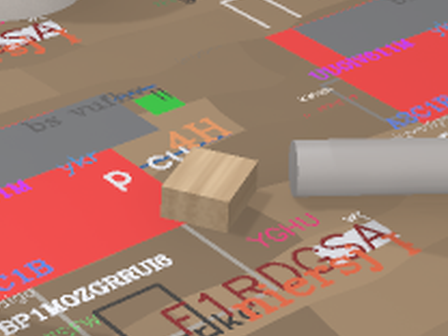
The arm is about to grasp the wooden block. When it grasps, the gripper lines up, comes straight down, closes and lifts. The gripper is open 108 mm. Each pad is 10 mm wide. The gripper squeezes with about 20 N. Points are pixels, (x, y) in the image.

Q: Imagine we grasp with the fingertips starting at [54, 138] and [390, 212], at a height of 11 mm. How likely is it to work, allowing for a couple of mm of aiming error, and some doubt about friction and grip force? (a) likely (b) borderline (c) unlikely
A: b
